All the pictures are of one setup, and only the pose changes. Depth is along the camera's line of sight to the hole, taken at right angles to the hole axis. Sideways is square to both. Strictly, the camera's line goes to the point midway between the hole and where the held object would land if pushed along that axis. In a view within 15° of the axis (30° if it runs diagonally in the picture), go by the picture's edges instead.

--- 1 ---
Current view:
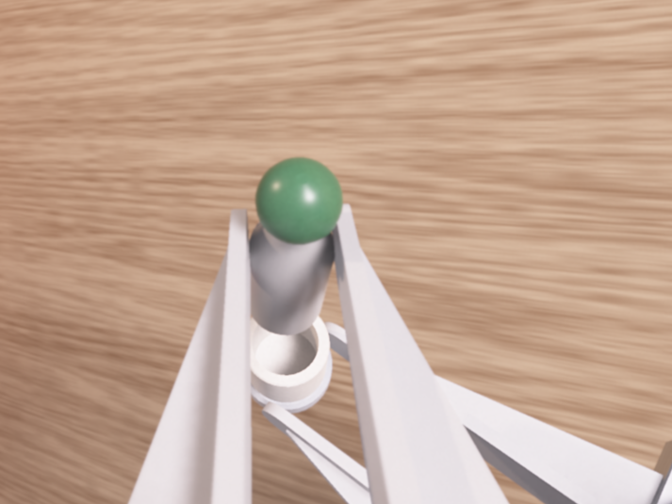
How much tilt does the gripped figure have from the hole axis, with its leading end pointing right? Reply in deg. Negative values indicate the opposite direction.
-3
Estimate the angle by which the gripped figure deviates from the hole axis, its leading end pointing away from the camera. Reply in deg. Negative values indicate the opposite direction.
0
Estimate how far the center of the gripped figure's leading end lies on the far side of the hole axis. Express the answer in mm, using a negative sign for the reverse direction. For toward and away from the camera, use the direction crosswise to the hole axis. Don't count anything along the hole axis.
2

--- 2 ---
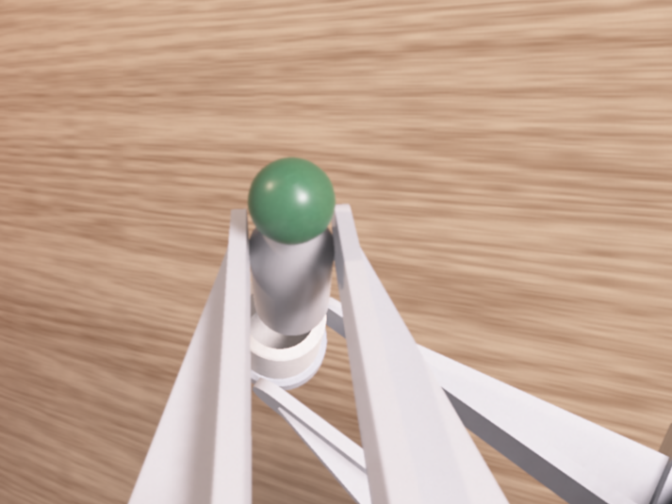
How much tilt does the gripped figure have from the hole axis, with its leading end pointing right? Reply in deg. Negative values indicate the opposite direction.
2
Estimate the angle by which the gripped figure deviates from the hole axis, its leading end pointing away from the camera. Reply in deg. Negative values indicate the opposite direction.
-1
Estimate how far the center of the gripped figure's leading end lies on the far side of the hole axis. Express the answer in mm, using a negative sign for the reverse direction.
0

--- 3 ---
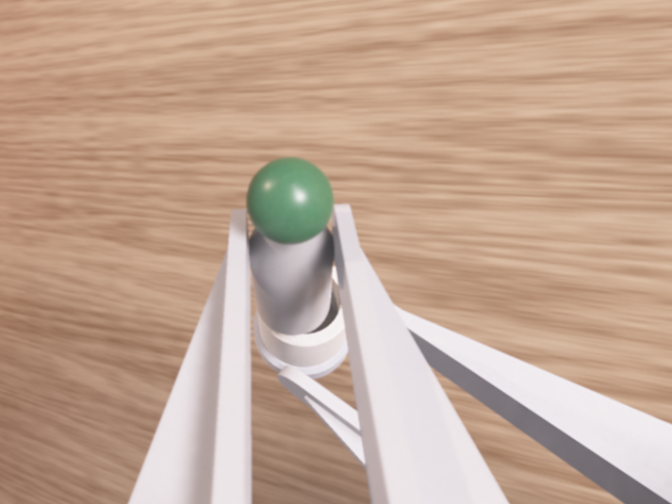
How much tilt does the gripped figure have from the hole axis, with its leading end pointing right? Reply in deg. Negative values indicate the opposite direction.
1
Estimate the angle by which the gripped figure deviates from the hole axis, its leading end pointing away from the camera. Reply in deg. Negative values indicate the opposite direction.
0
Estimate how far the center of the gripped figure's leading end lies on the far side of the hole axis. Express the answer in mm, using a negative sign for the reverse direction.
-2

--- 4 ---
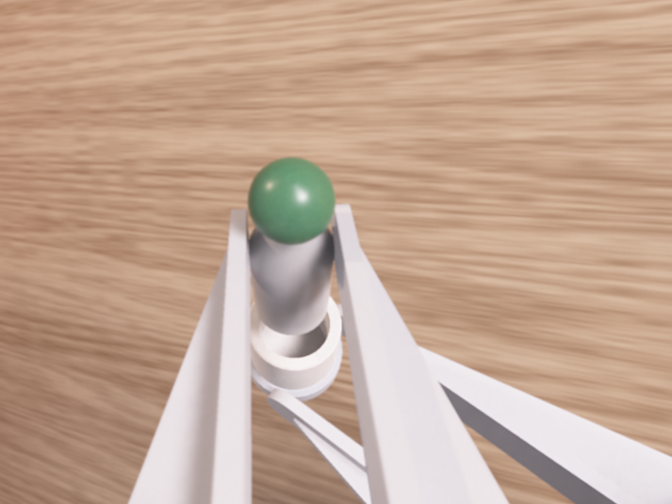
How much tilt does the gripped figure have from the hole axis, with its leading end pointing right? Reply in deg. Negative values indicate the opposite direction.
1
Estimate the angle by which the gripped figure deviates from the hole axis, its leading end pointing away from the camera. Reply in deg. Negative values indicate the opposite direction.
1
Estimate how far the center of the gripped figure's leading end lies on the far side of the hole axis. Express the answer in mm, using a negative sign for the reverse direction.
2

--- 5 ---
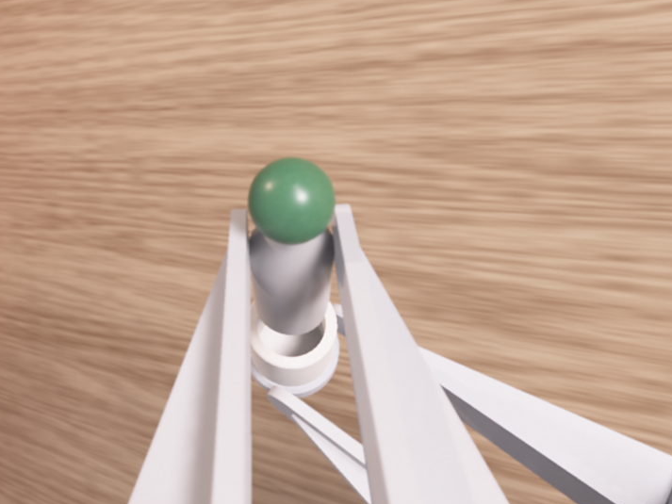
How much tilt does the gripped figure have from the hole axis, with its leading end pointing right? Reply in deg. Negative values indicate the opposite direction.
0
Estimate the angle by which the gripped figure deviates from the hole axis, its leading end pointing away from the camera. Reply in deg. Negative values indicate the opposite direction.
0
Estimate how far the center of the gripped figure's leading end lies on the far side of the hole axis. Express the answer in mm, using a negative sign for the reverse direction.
0

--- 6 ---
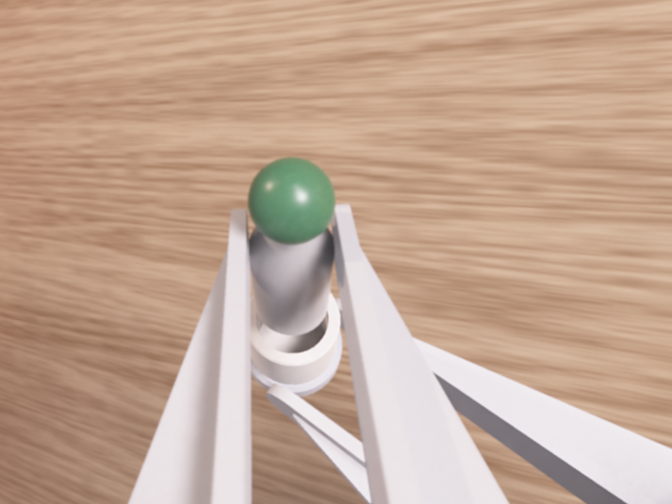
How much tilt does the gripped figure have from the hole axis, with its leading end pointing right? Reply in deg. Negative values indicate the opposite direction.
0
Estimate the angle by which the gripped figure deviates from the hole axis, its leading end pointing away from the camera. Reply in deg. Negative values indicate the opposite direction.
0
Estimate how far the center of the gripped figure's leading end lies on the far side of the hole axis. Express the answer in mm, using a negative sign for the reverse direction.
2

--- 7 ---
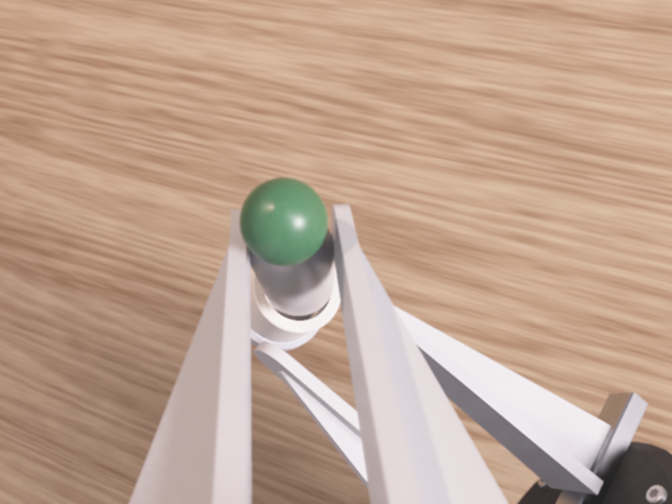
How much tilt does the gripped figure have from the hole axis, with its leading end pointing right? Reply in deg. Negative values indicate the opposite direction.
18
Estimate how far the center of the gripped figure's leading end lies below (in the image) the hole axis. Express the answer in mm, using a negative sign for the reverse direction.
0

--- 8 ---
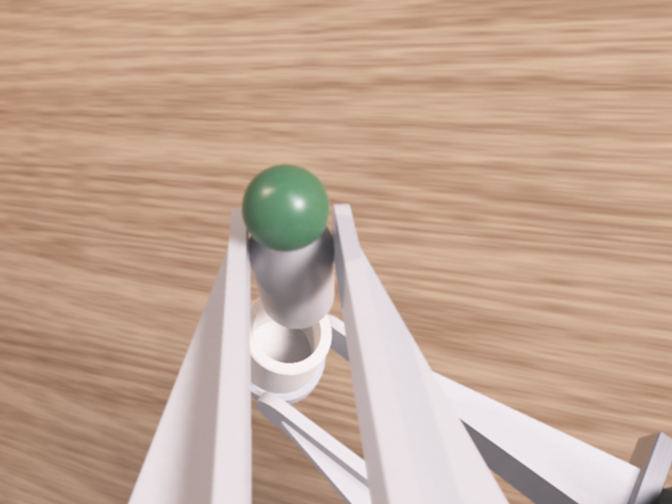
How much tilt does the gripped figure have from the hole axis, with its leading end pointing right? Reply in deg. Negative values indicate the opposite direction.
8
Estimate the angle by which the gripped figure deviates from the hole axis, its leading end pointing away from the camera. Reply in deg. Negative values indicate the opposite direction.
8
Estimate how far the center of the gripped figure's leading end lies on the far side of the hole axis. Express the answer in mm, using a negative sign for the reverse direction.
2
